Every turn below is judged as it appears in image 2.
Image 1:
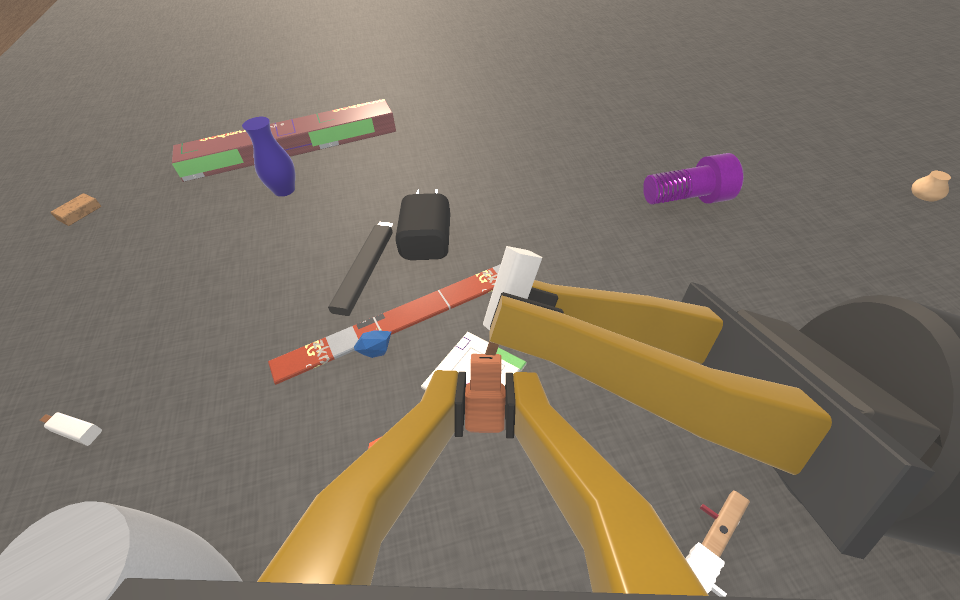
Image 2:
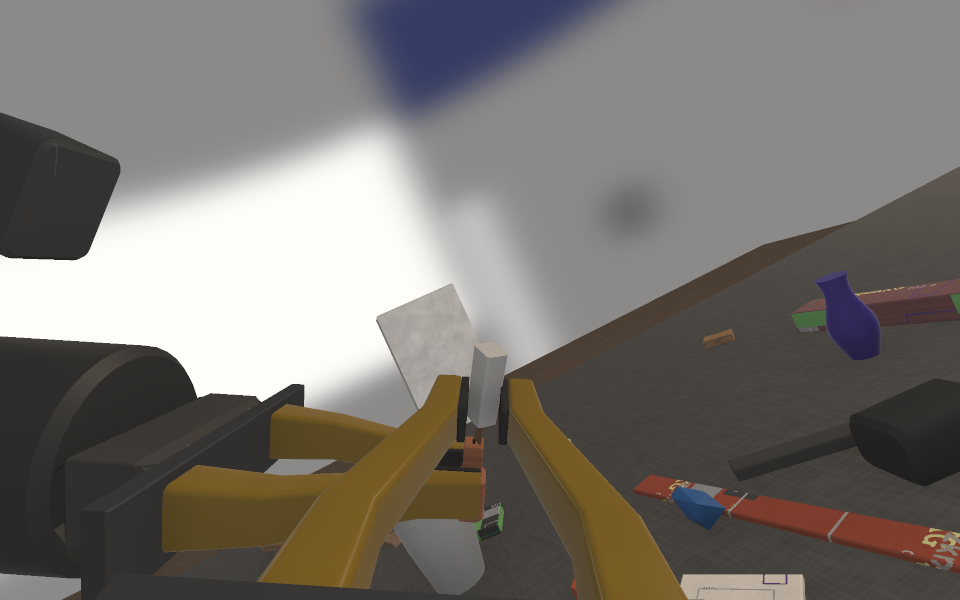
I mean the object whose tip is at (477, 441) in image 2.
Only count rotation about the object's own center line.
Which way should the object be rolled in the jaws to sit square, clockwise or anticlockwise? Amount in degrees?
Clockwise, 31°
